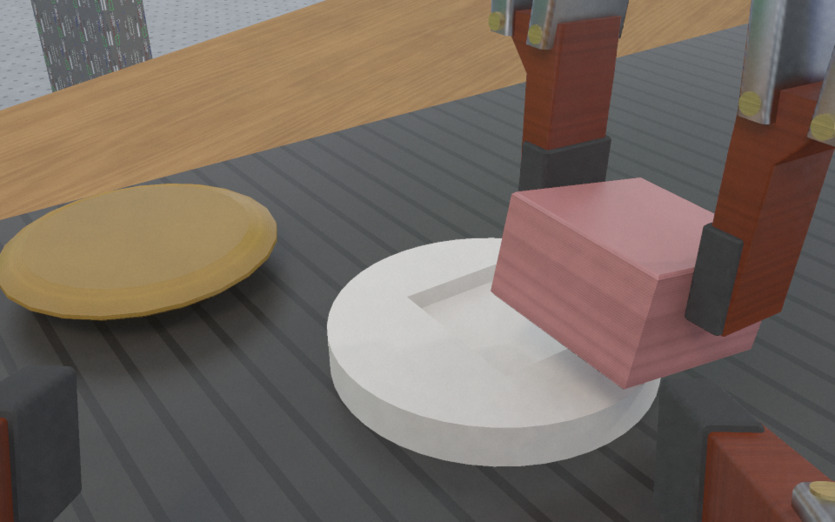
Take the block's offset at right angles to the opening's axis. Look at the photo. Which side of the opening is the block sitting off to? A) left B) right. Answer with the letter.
B
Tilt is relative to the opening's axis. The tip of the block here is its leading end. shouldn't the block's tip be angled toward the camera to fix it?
no
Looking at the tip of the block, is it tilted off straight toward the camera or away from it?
Toward
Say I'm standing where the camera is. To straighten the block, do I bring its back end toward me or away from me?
Toward
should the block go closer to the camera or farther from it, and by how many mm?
farther from the camera, 26.6 mm
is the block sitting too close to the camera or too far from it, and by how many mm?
too close to the camera, 26.6 mm
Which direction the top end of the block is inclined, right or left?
It is inclined to the right.
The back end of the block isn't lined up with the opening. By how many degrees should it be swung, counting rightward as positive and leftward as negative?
-9°
